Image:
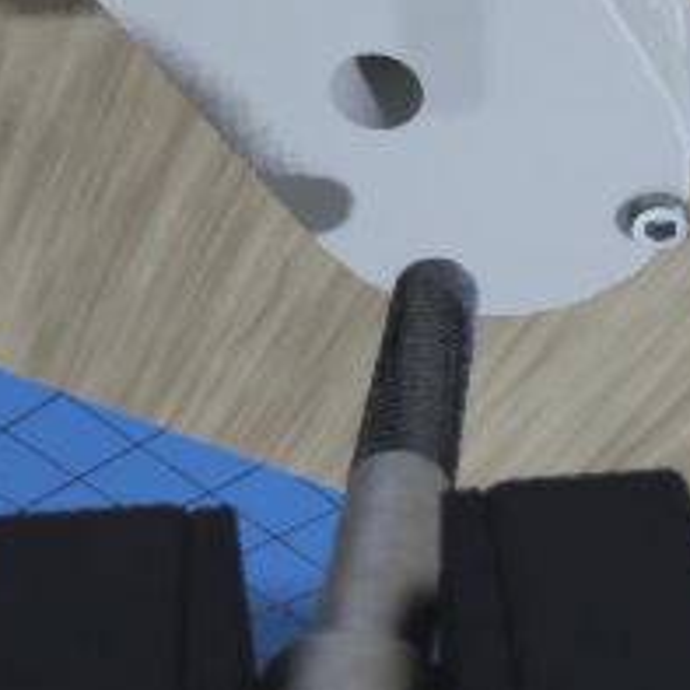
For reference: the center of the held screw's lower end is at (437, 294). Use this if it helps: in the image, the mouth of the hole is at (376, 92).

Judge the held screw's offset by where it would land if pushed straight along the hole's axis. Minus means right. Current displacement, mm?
-6.3 mm

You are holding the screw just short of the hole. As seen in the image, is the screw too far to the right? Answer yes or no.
Yes

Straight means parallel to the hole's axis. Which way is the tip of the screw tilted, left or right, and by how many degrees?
Right, 2 degrees

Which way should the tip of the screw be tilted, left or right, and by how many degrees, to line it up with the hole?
Left, 2 degrees

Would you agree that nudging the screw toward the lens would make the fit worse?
No

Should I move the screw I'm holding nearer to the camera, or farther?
I should move it nearer.

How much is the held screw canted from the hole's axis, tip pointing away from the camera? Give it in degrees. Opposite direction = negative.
17
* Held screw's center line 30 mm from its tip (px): (383, 581)
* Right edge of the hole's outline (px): (423, 100)
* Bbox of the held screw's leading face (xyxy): [394, 256, 479, 331]
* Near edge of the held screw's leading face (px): (444, 256)
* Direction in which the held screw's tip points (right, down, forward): [0.06, -0.47, 0.88]
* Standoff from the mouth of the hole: 11.4 mm
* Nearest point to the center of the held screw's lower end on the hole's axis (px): (354, 202)
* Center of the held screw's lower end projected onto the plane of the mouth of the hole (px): (451, 183)
